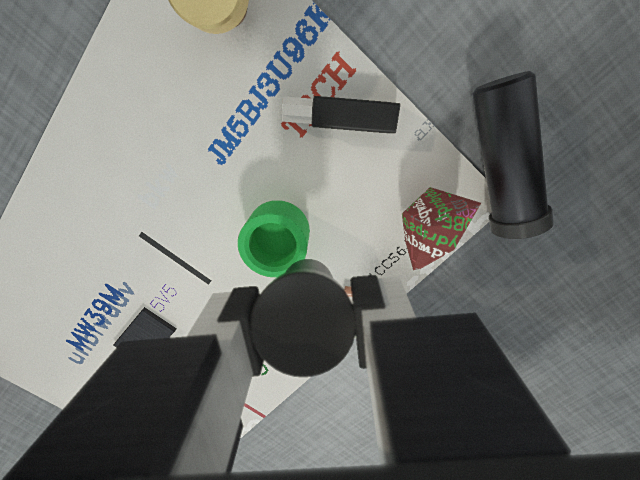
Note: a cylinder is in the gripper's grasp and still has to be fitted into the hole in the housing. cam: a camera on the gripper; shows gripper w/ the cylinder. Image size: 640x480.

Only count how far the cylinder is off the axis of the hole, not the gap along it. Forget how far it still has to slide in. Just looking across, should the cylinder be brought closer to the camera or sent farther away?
closer

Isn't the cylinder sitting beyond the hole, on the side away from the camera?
Yes

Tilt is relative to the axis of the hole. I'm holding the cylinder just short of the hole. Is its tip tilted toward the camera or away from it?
Away from the camera.

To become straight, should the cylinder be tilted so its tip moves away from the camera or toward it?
It should be tilted so its tip moves toward the camera.

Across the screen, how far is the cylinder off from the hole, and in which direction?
22.4 mm to the right

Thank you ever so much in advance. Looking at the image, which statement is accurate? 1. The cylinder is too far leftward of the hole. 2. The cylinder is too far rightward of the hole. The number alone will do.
2

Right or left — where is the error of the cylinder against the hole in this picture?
Right
